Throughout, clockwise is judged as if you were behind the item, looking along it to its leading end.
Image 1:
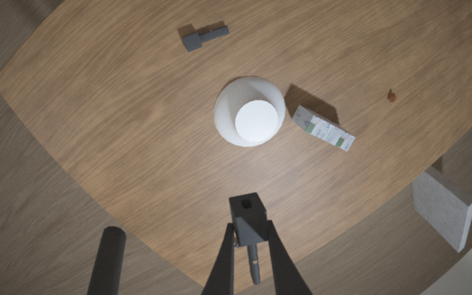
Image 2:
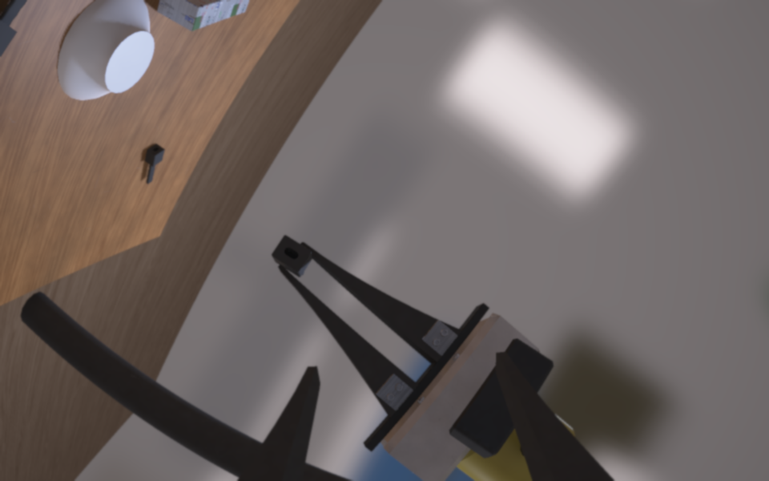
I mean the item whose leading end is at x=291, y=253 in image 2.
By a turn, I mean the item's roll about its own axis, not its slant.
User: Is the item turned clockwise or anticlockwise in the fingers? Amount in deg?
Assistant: 11° clockwise

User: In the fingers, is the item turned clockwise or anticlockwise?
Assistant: clockwise

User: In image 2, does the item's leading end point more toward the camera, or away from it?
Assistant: toward

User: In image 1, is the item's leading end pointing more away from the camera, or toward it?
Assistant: toward
